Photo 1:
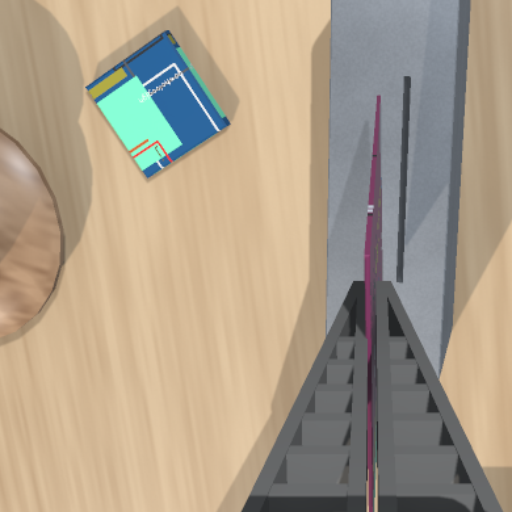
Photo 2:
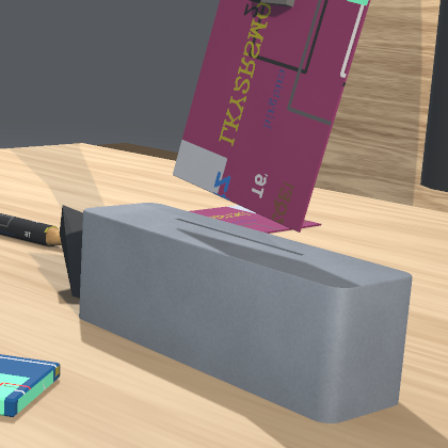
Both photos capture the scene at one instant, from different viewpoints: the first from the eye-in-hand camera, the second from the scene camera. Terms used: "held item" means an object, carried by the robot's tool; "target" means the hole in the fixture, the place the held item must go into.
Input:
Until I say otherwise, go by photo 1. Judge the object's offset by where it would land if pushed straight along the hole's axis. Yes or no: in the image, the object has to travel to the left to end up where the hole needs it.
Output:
No

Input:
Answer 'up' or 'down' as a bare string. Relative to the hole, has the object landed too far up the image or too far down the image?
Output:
down

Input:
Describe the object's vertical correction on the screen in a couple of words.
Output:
Move it up

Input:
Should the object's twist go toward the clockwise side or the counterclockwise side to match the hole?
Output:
clockwise

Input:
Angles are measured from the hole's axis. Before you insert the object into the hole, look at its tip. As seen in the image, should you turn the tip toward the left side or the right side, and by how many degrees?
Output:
The right side, 9 degrees

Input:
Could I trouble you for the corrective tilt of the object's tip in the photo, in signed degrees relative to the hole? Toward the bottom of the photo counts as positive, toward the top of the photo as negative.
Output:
+8°

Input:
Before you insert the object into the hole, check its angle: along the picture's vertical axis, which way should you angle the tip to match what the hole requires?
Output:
Down
